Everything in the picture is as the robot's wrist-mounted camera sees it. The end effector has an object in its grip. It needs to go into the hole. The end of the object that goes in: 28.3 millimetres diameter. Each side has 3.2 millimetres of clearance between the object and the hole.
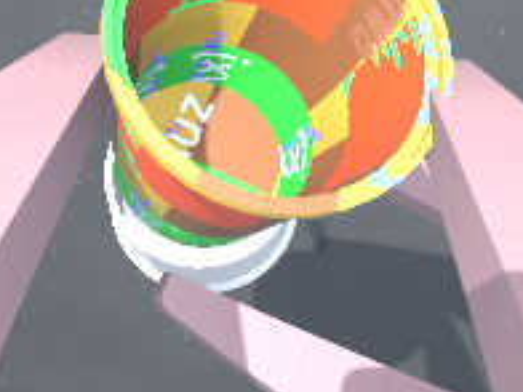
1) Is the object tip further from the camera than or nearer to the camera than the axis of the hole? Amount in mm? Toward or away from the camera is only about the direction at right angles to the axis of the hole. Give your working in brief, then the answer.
Tip at (200,160), hole at (200,171)
Gap along the axis ≈ 31.8 mm
Pushed straight in, it lands at (207,210)
Its miss has a component of 39.2 px nearer to the camera
Scale that way ≈ 4.98 px/mm
Offset = 39.2 / 4.98 = 7.9 mm
Final answer: 7.9 mm nearer
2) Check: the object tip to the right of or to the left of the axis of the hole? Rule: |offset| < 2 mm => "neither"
neither
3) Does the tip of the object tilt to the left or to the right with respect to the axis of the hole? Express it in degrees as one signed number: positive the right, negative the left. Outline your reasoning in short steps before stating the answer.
Tip at (200,160)
30 mm back along its center line: (247,91)
If it were straight, that would be at (191,91)
The difference has a component of 55.8 px to the right
At about 7.71 px/mm, that's 55.8 / 7.71 = 7.2 mm
Its rear end leans asin(7.2 / 30) = 14° that way, so its tip points to the left
Final answer: -14
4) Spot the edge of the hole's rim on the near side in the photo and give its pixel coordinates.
(212,258)
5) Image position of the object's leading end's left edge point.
(113,166)
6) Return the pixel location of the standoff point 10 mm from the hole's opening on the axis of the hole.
(198,156)
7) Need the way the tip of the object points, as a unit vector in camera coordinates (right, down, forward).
[-0.28, 0.36, 0.89]
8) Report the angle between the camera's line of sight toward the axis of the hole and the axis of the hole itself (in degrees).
17
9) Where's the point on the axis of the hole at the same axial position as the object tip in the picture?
(192,115)
